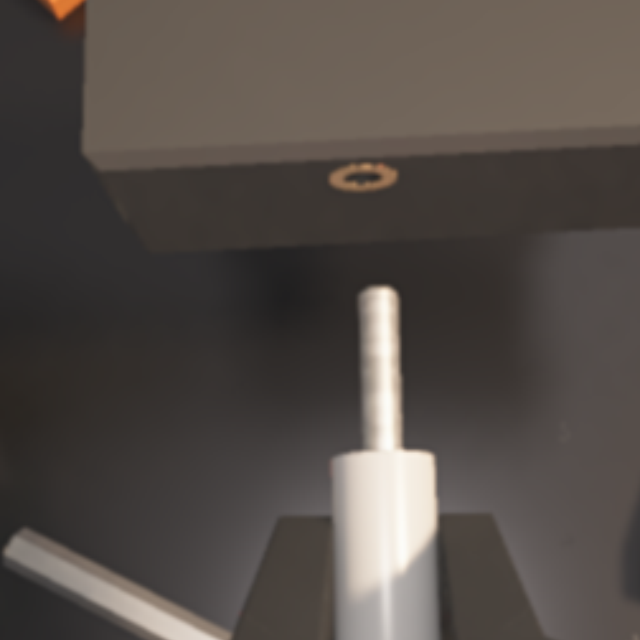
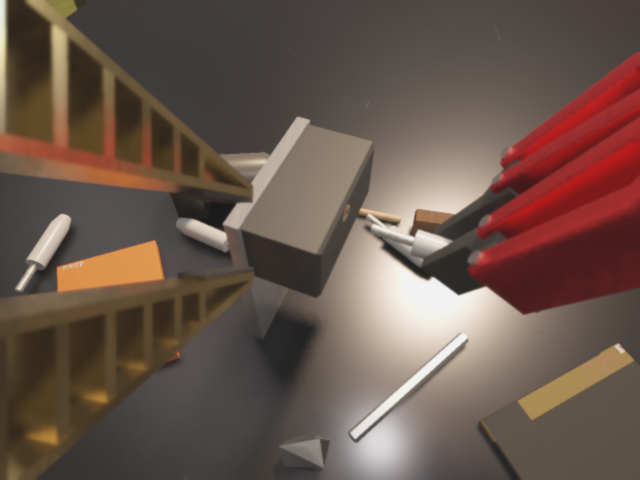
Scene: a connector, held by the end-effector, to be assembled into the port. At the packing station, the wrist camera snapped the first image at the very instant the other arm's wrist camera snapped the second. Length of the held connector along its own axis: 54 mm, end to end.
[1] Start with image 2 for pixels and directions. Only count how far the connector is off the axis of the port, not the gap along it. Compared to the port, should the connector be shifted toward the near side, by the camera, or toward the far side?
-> Toward the near side, 5 mm.
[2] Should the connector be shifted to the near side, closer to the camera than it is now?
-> Yes
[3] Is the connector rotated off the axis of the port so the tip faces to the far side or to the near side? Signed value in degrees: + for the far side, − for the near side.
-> +1
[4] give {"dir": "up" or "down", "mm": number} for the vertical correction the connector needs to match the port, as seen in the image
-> {"dir": "up", "mm": 3}
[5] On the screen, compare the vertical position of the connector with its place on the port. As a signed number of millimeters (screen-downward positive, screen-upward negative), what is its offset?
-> +3 mm
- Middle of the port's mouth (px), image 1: [363, 177]
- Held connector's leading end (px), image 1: [377, 289]
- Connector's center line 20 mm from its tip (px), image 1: [383, 478]
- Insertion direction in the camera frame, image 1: [-0.06, -0.94, 0.33]
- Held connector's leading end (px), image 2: [371, 228]
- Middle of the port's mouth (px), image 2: [346, 212]
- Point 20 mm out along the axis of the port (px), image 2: [394, 227]
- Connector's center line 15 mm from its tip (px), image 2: [406, 240]
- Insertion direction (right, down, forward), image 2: [-0.93, -0.30, 0.22]
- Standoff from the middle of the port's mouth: 11 mm
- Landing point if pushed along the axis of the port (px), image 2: [346, 220]
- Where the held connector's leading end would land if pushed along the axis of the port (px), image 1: [373, 196]
